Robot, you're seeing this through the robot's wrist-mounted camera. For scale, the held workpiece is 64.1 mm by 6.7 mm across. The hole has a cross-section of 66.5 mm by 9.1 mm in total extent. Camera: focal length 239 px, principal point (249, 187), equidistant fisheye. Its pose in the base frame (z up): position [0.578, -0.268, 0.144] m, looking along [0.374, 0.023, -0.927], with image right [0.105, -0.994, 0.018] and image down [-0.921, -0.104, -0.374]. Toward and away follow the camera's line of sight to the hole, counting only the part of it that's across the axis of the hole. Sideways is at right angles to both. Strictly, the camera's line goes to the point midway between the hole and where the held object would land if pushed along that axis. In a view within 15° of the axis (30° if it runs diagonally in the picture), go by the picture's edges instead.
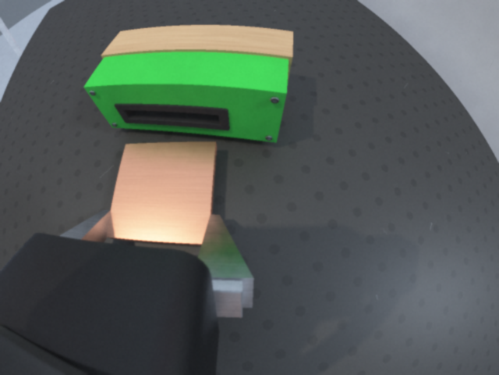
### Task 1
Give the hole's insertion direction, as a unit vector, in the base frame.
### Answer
[1.00, -0.03, 0.00]
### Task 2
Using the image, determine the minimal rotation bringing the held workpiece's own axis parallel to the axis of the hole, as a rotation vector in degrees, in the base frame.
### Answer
[0, 0, -7]
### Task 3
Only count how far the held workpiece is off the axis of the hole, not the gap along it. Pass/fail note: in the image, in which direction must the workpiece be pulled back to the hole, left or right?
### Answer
Left
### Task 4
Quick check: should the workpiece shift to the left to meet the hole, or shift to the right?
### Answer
It should shift to the left.
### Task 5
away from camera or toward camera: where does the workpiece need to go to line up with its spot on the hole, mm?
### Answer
toward camera, 13 mm
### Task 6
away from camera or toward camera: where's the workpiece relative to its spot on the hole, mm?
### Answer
away from camera, 13 mm
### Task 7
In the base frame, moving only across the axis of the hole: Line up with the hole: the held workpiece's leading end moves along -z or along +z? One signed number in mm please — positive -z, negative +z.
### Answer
-15
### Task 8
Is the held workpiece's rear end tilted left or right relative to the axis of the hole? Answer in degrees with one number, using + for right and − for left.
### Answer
6.6
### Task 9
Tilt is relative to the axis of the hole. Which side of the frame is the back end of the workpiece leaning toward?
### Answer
Right
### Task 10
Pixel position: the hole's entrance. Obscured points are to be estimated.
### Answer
(169, 116)
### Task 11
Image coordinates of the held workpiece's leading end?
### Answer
(169, 144)
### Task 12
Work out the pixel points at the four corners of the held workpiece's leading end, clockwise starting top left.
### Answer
(125, 143), (215, 141), (216, 146), (129, 148)
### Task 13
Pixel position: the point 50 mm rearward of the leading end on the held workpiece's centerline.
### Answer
(158, 217)
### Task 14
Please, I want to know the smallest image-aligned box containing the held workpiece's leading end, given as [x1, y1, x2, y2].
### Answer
[125, 141, 216, 148]
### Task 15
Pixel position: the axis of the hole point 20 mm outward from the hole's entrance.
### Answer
(159, 142)
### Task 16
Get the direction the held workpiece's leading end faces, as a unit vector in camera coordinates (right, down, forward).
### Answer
[0.01, -0.93, 0.38]
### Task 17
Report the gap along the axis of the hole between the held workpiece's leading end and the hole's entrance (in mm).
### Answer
12 mm
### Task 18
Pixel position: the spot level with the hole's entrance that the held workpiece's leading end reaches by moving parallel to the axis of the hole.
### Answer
(174, 129)
